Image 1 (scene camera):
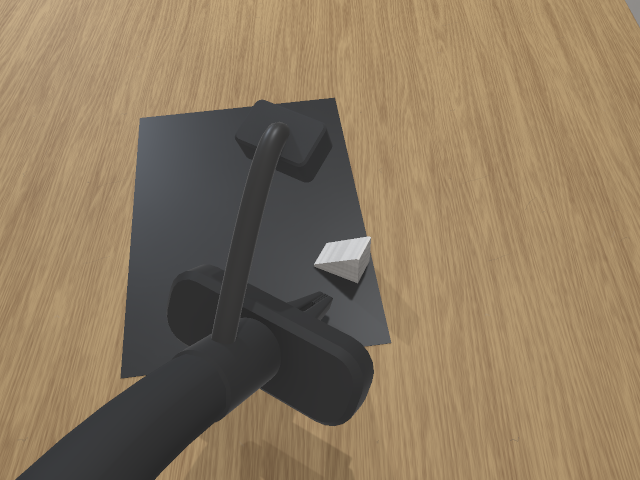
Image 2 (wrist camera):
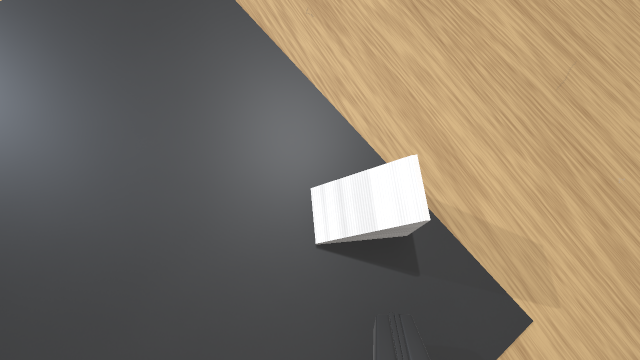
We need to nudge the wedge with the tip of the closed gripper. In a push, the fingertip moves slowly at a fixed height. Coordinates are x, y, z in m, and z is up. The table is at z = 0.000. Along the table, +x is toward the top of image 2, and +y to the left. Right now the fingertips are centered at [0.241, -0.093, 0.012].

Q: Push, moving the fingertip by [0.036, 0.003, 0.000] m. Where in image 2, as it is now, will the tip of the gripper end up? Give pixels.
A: [377, 226]

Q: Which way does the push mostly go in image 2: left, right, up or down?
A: up

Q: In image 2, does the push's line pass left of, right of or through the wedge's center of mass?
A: Through it

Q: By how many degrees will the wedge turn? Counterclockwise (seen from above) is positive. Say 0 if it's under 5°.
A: 0
